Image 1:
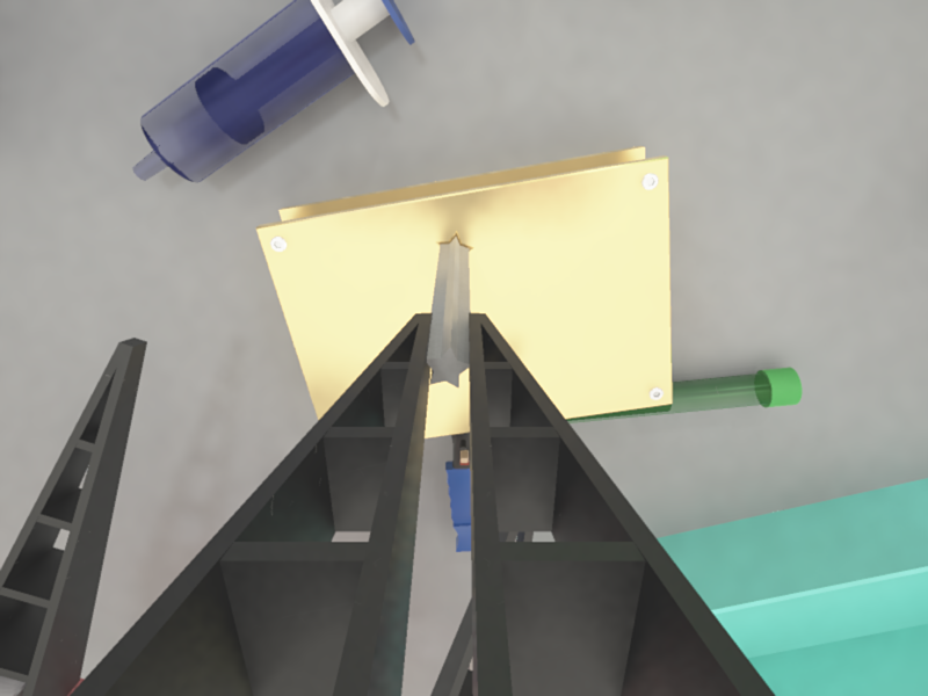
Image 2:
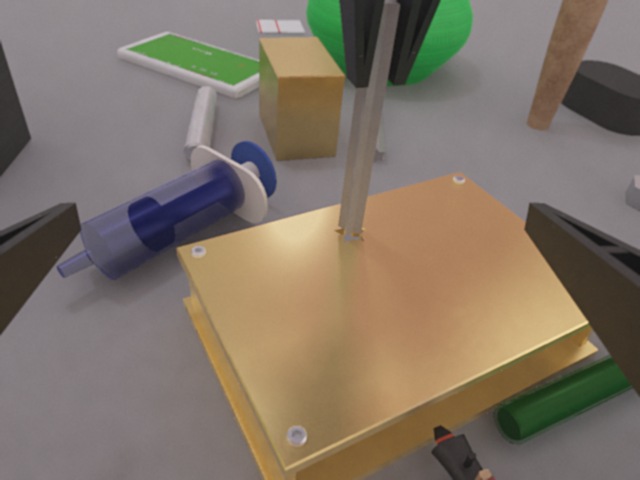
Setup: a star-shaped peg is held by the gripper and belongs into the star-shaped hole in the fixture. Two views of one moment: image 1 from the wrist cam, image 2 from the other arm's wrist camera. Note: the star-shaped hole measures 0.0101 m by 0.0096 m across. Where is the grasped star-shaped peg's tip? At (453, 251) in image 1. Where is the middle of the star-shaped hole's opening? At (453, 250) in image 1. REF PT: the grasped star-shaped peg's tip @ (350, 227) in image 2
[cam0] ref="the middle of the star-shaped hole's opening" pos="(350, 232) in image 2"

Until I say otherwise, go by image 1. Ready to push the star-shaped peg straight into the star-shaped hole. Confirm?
Yes. It's lined up and straight, so slide it straight in.
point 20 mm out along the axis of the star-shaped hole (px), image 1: (452, 272)
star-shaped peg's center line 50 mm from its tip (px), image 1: (450, 318)
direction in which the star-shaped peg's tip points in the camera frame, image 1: [0.00, -0.44, 0.90]
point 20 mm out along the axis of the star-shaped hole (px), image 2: (358, 183)
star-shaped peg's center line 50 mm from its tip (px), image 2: (372, 87)
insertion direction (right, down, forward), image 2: [-0.07, 0.77, 0.63]
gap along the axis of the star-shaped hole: 1.8 mm
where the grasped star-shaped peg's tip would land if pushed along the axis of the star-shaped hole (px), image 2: (350, 232)
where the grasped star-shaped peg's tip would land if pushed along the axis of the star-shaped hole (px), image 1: (453, 249)
